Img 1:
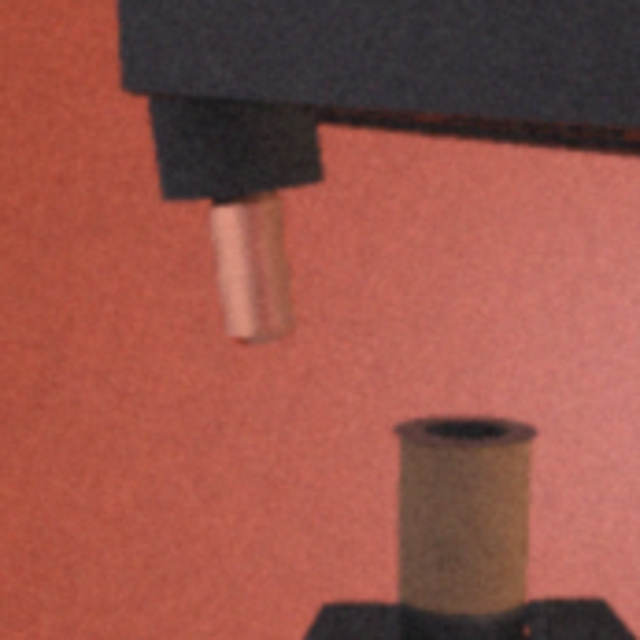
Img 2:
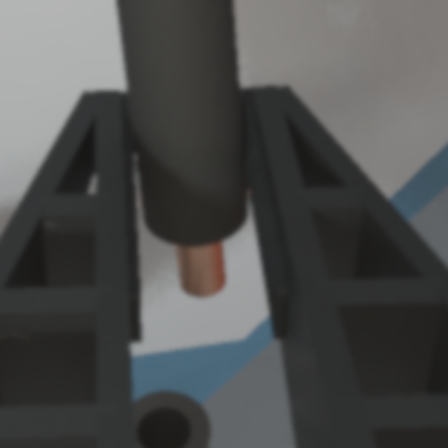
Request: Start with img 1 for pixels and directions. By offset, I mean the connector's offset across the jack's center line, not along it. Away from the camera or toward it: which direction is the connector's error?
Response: Away from the camera.

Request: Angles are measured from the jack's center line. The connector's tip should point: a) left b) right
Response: a

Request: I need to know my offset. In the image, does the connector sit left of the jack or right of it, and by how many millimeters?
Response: Left of it, 14.6 mm

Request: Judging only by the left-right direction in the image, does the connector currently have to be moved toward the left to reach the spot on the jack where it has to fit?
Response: No
